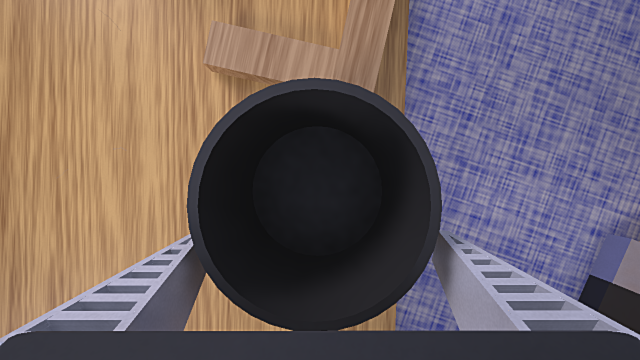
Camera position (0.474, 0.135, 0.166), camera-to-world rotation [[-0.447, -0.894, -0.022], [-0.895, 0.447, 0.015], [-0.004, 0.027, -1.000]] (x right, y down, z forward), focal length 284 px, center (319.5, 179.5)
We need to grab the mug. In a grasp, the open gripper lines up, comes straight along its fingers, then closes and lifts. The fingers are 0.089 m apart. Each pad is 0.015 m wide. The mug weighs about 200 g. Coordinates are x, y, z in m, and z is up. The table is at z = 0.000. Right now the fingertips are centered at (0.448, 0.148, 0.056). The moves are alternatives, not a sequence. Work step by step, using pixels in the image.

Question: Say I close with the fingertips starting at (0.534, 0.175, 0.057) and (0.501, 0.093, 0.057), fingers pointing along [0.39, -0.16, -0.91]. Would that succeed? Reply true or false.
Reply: Open fingertips: (158, 77) and (390, 59)
Their height above the table: 0.057 m
Way in: clear.
The fingers overlap it by 0.025 m from their tips.
They only catch its edge, so the first finger pushes it aside.
Answer: false

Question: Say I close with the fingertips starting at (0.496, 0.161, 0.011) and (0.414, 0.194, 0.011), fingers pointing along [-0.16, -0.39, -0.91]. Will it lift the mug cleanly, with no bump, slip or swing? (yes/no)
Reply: Open fingertips: (260, 156) and (274, 317)
Their height above the table: 0.011 m
Way in: a finger hits the mug at (236, 153).
Answer: no
